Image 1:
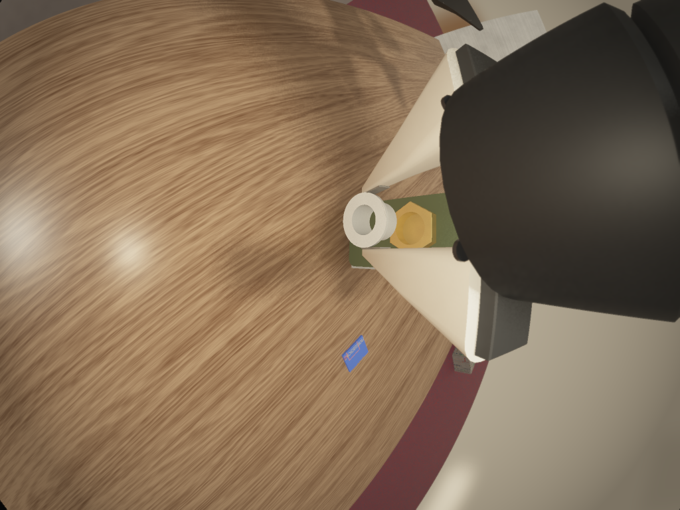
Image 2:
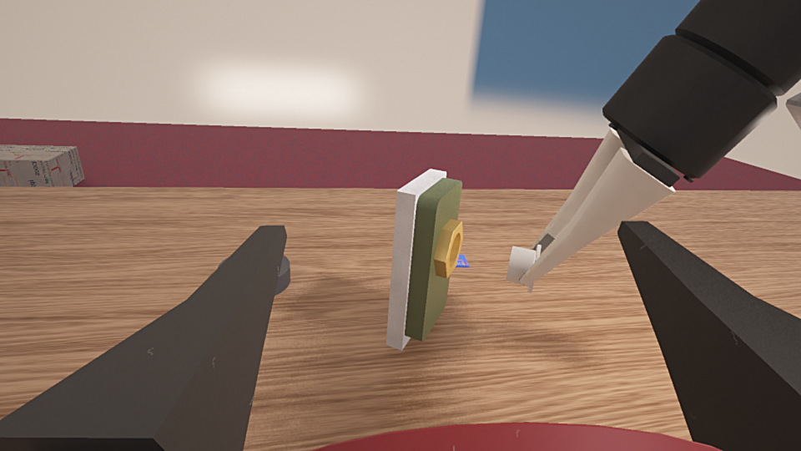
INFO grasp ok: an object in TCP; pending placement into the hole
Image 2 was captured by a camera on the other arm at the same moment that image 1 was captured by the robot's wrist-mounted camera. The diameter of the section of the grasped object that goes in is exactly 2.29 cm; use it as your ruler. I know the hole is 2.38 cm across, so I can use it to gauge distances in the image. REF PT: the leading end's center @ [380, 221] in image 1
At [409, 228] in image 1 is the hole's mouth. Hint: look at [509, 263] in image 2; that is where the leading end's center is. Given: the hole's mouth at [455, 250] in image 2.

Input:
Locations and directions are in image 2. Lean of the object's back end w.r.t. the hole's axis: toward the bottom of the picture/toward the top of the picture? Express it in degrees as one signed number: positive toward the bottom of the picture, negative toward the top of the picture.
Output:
-2

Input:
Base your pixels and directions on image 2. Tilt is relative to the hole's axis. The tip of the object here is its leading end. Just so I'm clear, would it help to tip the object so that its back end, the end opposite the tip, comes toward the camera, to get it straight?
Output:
Yes
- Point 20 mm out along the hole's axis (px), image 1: [395, 224]
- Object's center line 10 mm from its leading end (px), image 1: [370, 220]
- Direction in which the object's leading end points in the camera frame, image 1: [0.69, -0.03, 0.72]
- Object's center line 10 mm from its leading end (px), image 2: [525, 266]
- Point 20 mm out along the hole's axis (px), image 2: [484, 257]
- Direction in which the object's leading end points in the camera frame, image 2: [-0.94, -0.20, 0.28]
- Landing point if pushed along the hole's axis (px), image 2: [455, 249]
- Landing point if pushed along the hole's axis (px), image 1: [409, 228]

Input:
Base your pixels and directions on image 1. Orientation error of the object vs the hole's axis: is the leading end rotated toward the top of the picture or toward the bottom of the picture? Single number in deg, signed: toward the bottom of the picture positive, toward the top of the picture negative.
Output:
-4
